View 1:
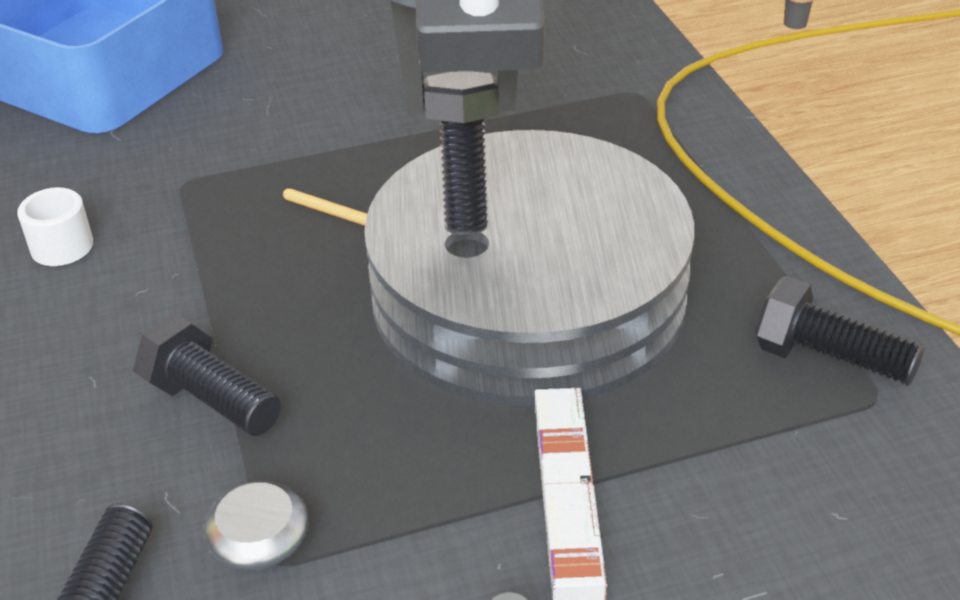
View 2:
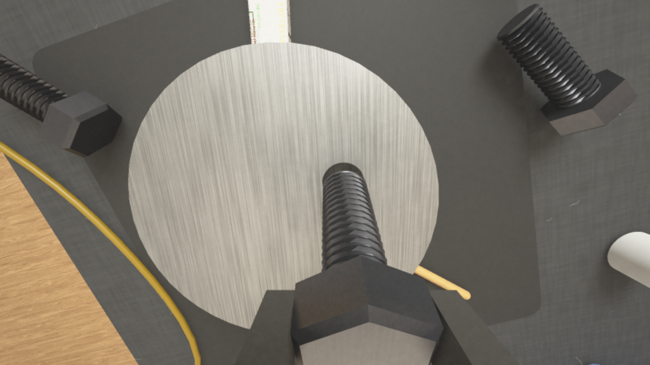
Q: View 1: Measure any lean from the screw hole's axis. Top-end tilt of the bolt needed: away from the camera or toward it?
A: The top end needs tilting 16° toward the camera.

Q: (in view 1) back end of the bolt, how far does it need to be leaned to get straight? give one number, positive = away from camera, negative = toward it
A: -16°
